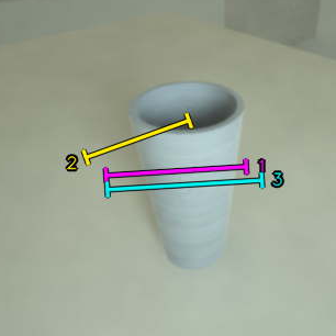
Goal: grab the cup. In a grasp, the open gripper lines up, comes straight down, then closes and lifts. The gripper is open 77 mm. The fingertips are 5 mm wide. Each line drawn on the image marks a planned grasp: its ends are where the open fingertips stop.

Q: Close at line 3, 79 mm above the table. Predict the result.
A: It slips out as the fingers close.
